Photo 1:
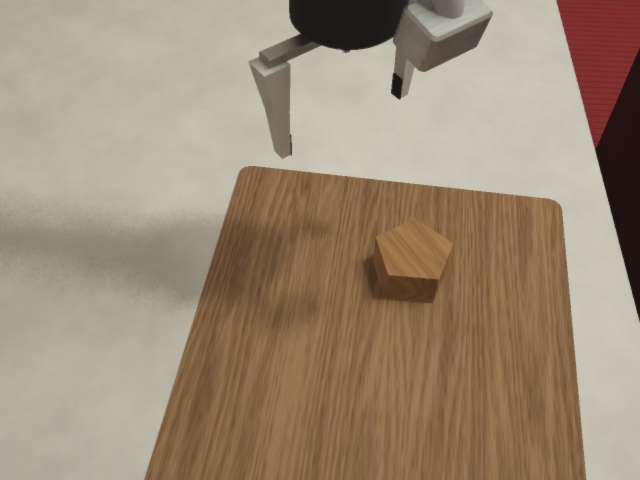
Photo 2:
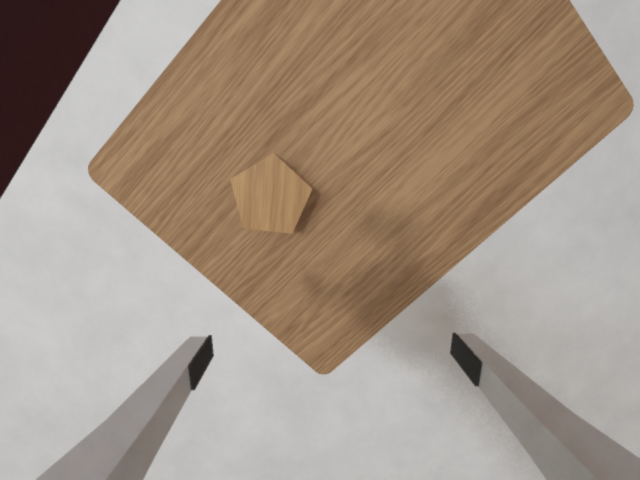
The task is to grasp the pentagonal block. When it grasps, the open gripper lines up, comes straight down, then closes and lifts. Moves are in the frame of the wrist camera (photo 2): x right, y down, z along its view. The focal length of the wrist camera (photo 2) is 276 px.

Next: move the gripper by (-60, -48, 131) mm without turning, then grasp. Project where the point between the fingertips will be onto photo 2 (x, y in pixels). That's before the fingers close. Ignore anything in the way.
(253, 226)

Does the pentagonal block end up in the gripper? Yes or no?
No

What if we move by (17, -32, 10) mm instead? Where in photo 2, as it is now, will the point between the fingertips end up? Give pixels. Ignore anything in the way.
(374, 252)

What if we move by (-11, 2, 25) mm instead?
(306, 328)

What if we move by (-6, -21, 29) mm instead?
(316, 274)

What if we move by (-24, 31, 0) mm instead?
(266, 430)

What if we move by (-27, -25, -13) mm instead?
(248, 278)

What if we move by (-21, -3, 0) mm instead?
(275, 334)

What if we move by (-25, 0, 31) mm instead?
(276, 318)

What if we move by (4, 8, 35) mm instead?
(338, 333)
